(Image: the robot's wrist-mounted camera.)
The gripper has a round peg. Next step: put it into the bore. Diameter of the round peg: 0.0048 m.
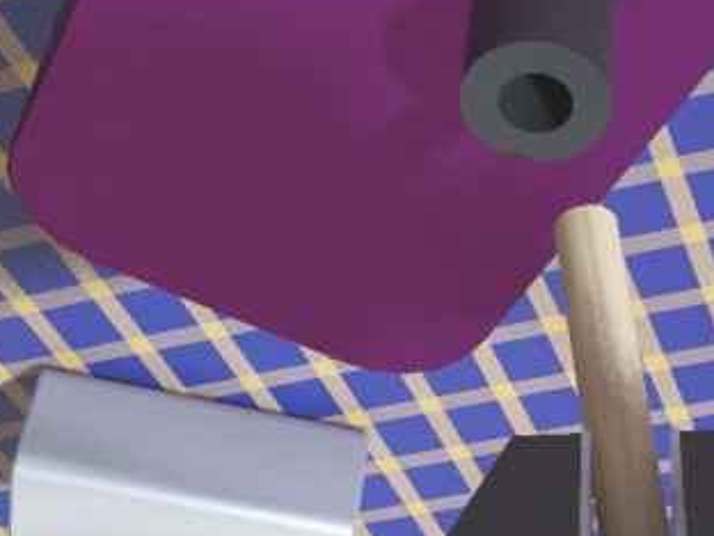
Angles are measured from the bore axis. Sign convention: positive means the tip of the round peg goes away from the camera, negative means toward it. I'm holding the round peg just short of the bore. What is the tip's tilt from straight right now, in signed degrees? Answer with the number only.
-5.9
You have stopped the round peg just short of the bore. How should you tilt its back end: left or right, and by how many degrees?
Left, 9.3°
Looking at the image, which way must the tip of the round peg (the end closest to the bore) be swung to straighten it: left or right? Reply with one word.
right
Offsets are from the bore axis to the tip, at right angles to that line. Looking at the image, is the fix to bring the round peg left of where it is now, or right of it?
The fix is to bring it left.
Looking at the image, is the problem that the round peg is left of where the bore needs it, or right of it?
It's right of it.
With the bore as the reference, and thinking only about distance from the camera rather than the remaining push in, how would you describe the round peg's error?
Further from the camera than the target
